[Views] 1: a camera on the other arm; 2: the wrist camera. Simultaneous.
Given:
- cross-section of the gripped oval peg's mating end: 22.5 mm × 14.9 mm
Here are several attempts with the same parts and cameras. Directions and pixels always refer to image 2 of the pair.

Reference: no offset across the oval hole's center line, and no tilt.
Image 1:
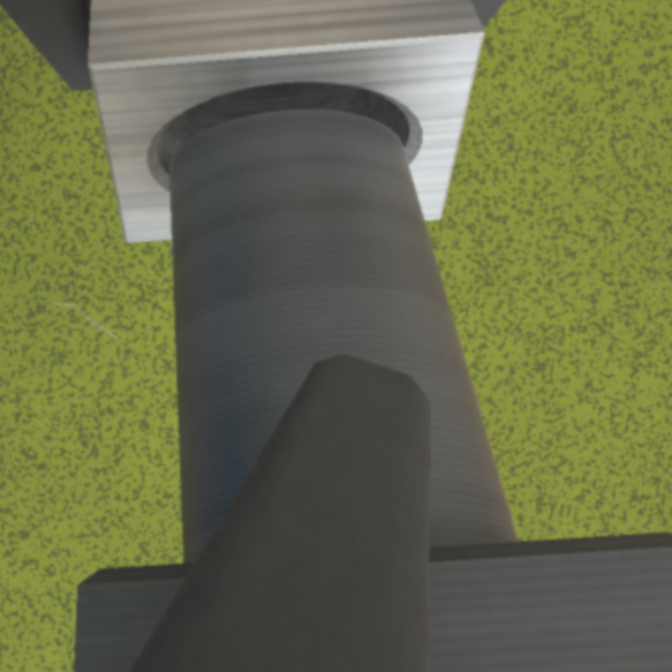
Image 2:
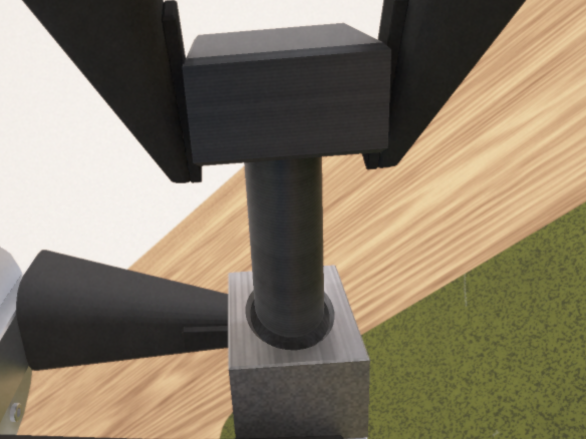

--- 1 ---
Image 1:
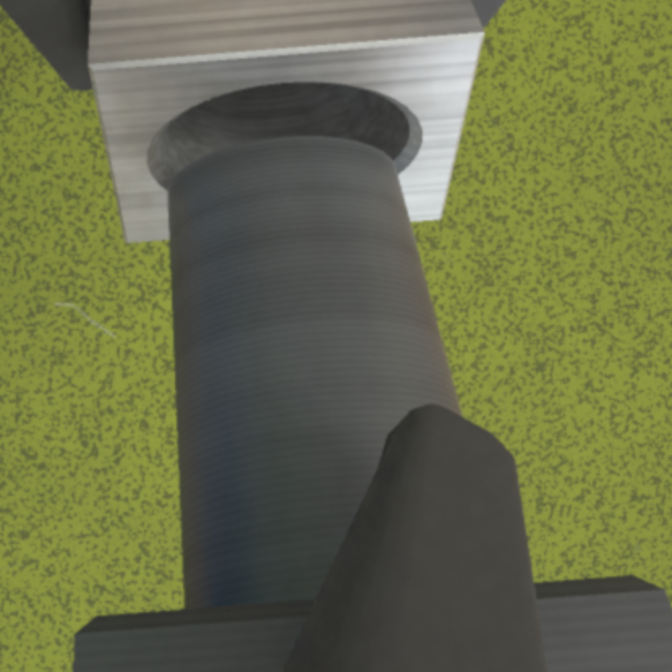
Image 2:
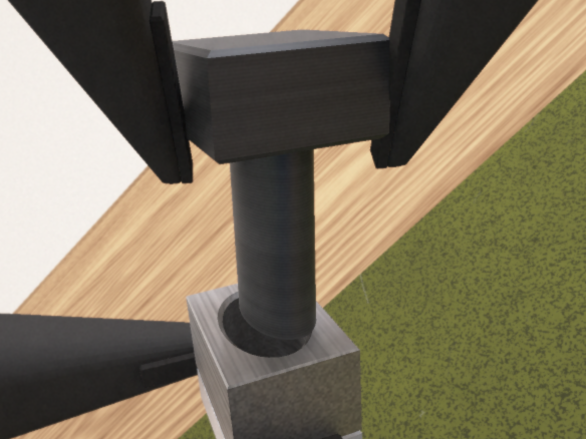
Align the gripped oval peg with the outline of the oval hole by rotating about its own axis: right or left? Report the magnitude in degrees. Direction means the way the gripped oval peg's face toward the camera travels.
Left, 2°

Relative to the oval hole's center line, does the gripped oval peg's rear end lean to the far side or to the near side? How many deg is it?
Far side, 1°

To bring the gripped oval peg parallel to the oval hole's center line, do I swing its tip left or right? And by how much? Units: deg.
Right, 2°

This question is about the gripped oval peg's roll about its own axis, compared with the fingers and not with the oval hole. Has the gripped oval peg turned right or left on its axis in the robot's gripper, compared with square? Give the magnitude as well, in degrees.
Right, 19°

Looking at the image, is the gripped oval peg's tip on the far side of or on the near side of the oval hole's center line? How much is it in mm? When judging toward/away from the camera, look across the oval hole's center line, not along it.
0 mm
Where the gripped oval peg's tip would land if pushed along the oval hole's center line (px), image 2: [276, 316]
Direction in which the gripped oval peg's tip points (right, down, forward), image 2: [0.06, 0.94, 0.33]

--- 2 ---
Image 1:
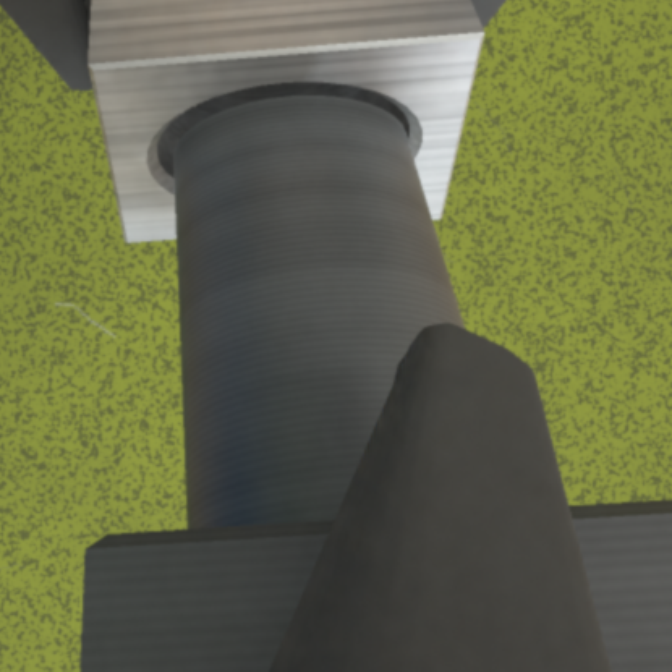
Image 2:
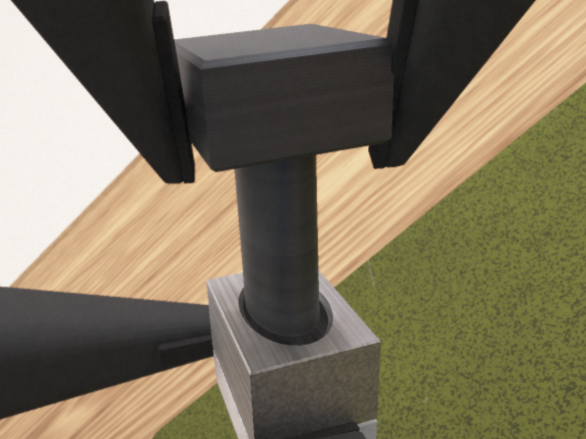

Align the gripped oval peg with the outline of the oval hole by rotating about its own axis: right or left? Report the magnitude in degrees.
0°

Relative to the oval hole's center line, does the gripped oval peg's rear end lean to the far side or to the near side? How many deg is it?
0°

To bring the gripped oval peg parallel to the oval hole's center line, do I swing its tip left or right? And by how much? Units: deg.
Left, 1°

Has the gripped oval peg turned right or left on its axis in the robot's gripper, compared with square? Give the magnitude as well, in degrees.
Right, 15°

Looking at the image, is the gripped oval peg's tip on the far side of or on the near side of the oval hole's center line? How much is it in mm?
0 mm
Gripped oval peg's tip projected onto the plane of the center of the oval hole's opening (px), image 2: [281, 305]
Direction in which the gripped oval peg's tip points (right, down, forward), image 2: [0.08, 0.92, 0.38]
